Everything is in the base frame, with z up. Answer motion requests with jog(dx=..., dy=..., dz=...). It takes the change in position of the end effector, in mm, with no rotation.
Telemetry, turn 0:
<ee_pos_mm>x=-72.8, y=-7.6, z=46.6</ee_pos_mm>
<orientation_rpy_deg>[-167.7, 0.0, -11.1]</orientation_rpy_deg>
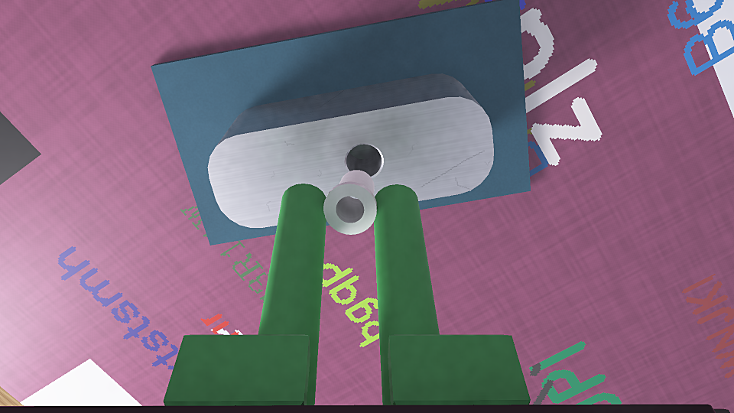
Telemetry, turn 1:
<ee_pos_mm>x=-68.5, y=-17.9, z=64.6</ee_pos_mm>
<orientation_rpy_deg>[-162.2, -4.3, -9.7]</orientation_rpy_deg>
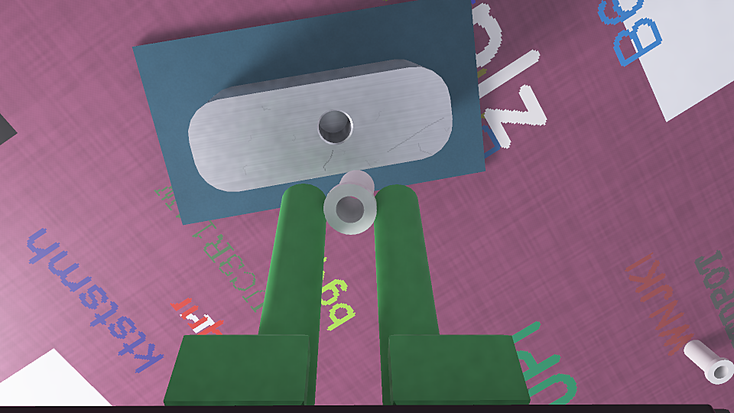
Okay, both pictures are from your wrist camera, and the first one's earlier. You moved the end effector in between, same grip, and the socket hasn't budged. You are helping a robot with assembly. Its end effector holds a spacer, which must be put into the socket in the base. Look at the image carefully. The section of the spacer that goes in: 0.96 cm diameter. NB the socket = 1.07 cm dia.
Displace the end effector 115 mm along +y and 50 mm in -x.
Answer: jog(dx=-50.0, dy=115.0, dz=0.0)
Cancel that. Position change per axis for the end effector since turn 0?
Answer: x=4.3, y=-10.3, z=18.0
